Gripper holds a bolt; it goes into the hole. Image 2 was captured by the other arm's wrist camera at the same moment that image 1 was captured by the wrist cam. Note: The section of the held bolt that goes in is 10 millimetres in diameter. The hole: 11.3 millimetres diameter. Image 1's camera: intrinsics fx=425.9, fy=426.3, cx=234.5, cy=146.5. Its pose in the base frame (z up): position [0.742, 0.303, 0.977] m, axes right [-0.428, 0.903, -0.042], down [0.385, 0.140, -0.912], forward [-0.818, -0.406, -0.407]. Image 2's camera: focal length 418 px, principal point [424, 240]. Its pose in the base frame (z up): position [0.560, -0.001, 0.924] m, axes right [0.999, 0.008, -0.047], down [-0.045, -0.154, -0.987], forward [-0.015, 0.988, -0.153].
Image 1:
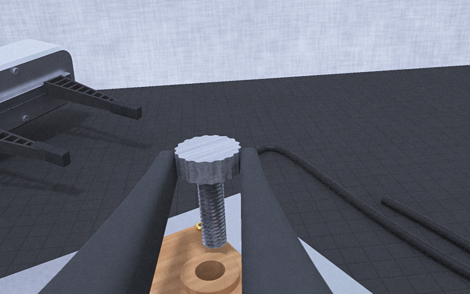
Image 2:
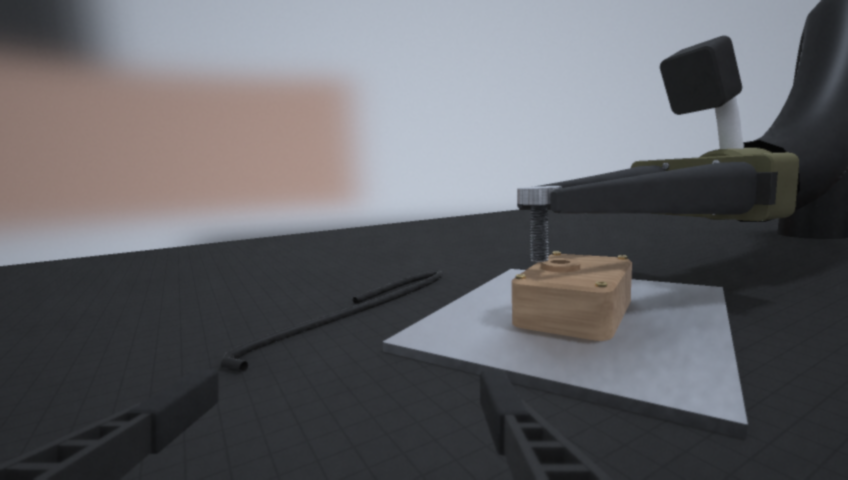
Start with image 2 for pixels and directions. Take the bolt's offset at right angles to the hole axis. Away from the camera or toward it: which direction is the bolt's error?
Toward the camera.

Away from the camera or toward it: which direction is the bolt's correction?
Away from the camera.

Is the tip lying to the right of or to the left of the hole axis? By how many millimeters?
left, 11.4 mm
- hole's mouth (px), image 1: [210, 270]
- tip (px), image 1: [214, 241]
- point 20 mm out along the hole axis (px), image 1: [206, 225]
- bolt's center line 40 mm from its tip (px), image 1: [207, 151]
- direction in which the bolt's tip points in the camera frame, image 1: [0.04, 0.91, 0.41]
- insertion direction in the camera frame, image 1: [0.04, 0.91, 0.41]
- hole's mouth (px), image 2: [560, 261]
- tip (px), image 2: [539, 260]
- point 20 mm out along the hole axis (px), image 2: [560, 227]
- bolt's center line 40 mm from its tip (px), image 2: [539, 189]
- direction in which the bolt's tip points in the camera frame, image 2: [0.05, 0.99, 0.15]
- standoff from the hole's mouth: 2.3 mm
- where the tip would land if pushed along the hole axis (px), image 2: [539, 264]
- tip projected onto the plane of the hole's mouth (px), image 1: [215, 246]
